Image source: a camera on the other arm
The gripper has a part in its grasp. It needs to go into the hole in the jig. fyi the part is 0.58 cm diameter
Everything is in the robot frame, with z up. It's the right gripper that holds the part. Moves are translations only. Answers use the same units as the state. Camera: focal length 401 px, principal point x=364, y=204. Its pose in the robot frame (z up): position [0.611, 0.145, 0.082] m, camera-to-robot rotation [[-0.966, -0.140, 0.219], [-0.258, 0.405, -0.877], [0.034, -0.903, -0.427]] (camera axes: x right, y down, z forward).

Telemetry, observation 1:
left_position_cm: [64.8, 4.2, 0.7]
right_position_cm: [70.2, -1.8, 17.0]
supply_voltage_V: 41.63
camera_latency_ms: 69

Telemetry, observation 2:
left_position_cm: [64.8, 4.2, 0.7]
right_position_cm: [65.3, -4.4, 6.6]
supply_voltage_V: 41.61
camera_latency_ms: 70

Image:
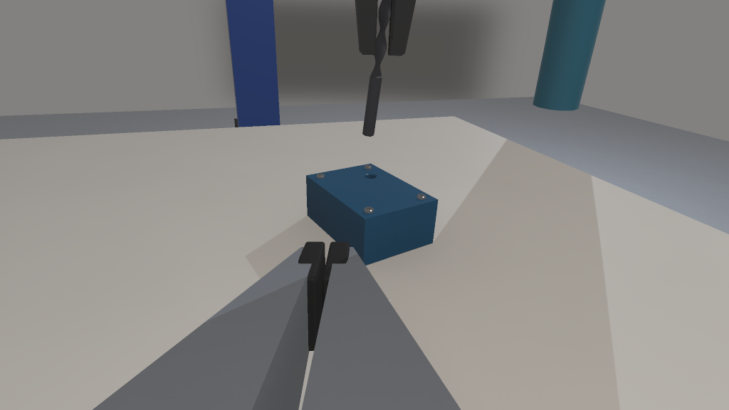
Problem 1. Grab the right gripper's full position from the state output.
[65.3, -4.4, 6.6]

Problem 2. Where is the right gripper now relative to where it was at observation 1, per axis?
[-4.9, -2.6, -10.4]
